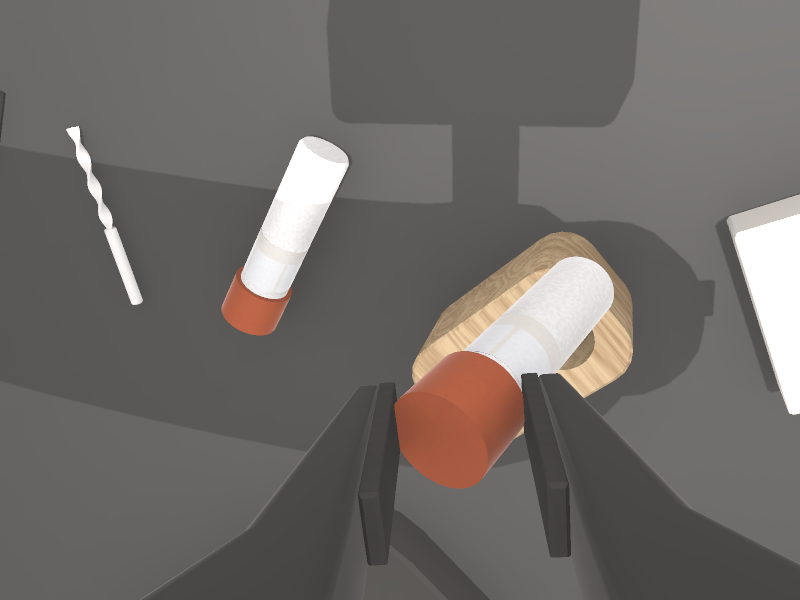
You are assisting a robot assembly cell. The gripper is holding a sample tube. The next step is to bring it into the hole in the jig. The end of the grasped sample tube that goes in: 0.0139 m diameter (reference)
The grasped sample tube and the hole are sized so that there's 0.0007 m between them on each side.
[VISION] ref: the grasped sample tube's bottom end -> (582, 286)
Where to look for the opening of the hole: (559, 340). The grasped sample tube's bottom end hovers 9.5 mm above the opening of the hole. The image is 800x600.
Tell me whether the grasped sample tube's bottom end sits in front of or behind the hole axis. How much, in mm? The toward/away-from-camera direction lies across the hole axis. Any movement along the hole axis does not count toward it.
In front, 17 mm
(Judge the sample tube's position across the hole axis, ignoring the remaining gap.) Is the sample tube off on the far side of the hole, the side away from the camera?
No
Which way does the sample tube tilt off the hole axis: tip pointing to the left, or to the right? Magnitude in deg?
Right, 17°
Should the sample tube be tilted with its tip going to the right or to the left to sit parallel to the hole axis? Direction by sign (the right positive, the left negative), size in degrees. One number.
-17
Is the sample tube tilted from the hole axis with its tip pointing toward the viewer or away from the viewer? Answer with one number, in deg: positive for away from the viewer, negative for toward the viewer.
-7
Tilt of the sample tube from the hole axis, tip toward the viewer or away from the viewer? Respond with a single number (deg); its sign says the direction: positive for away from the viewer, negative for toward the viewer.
-7
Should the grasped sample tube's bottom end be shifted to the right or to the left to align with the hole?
Left
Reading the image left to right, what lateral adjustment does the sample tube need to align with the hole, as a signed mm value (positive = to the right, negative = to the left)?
-3 mm
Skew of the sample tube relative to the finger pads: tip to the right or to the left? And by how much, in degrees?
Right, 32°
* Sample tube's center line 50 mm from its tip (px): (459, 417)
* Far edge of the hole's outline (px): (554, 369)
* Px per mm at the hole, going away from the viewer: 4.0
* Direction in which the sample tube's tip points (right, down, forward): [0.56, -0.42, 0.72]
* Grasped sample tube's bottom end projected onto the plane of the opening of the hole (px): (584, 270)
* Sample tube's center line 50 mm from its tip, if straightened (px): (562, 415)
